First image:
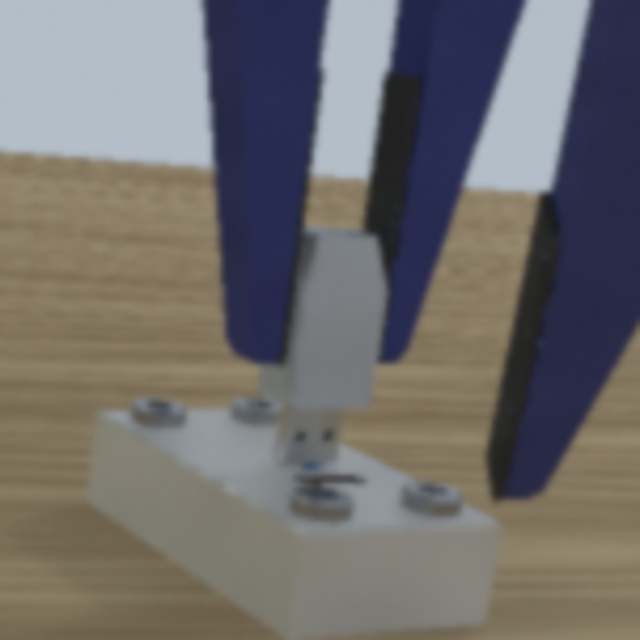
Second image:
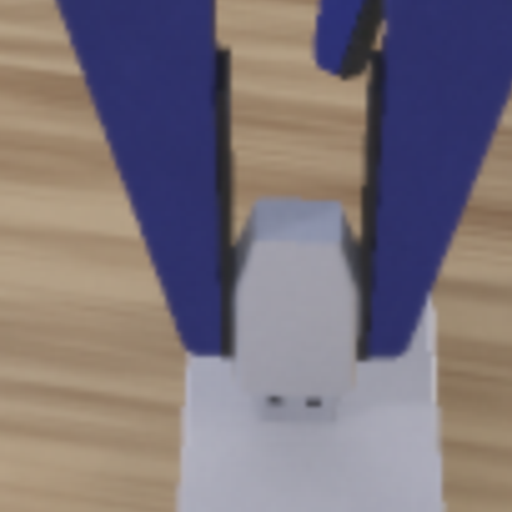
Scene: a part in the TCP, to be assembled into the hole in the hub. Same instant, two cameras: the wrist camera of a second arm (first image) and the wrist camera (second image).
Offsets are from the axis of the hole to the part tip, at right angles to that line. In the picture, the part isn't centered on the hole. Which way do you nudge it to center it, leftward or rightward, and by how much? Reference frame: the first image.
Rightward, 3 mm

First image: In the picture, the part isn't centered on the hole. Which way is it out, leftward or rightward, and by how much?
Leftward, 3 mm

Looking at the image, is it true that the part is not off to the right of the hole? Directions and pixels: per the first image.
Yes

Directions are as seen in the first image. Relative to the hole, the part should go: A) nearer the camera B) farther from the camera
A
